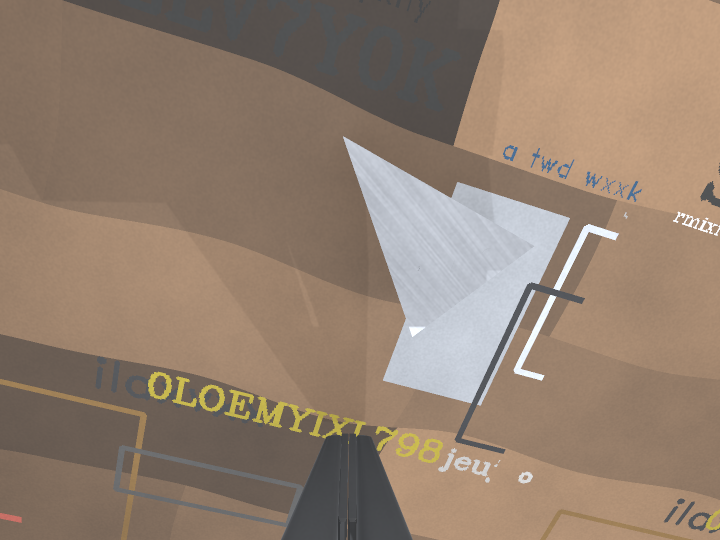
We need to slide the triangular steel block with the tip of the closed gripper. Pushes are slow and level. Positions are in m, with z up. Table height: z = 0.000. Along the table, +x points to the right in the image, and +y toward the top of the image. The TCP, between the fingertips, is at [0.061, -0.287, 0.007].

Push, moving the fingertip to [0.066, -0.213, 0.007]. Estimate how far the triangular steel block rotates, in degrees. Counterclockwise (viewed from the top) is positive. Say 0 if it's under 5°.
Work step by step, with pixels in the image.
The push goes from [348, 444] to [369, 182].
In the image, it goes mostly up.
The center of mass is at [422, 232]. Projected to the push's height, it's at [418, 228].
The push's line passes left of the center of mass.
Pushing up, left of the center of mass, turns it clockwise.
Answer: -13
